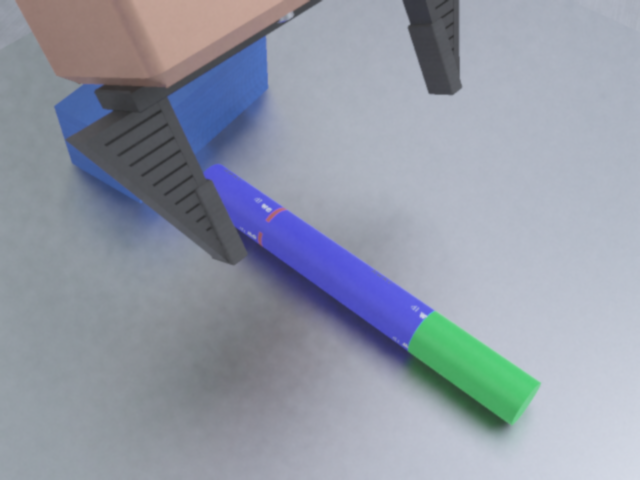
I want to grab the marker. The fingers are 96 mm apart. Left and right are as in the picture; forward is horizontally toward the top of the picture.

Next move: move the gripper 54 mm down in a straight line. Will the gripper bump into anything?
Yes
